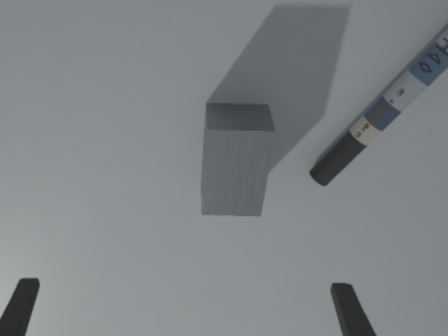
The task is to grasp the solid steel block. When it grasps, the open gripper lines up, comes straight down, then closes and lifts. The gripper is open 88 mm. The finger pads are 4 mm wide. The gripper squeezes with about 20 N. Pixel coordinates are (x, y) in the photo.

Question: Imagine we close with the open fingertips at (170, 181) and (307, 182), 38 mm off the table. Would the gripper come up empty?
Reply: Yes.
